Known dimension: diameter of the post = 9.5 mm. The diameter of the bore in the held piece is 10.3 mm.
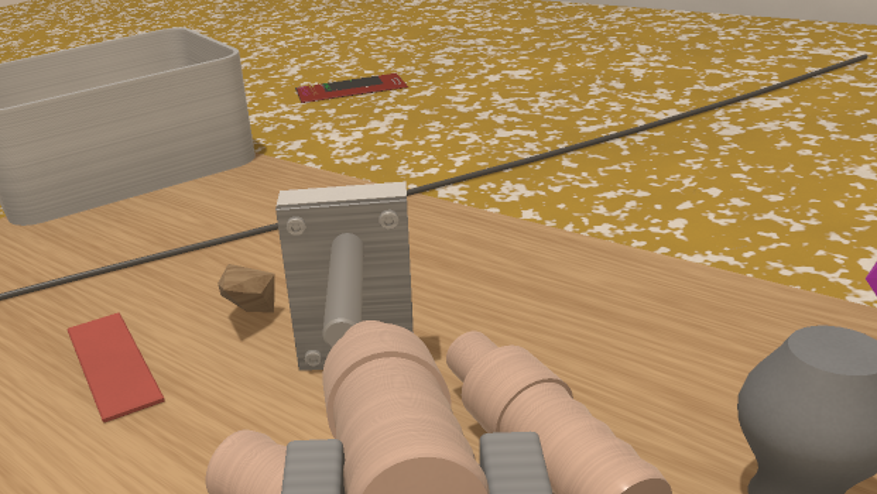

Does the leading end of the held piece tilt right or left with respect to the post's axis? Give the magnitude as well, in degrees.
Left, 6°

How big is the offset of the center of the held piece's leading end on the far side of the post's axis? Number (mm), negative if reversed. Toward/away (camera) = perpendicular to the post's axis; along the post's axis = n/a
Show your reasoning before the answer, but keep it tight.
Leading end at (370, 349), post at (341, 336)
Gap along the axis ≈ 8.4 mm
Pushed straight on, it lands at (370, 330)
Its miss has a component of 6.9 px towards the camera
Scale that way ≈ 3.4 px/mm
Offset = 6.9 / 3.4 = 2.0 mm
Answer: -2.0

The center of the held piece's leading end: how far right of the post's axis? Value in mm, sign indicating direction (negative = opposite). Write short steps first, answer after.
Leading end at (370, 349), post at (341, 336)
Gap along the axis ≈ 8.4 mm
Pushed straight on, it lands at (370, 330)
Its miss has a component of 28.5 px right
Scale that way ≈ 4.07 px/mm
Offset = 28.5 / 4.07 = 7.0 mm
Answer: 7.0

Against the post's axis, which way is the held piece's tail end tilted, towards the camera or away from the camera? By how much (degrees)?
Towards, 15°

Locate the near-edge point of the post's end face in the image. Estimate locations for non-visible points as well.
(342, 322)

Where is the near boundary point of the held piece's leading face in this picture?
(370, 319)

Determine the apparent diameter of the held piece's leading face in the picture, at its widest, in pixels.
62 px

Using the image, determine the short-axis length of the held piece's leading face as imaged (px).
58 px

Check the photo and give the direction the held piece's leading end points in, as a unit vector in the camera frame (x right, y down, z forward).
[-0.04, -0.30, 0.95]

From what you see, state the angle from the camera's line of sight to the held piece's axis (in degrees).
20°
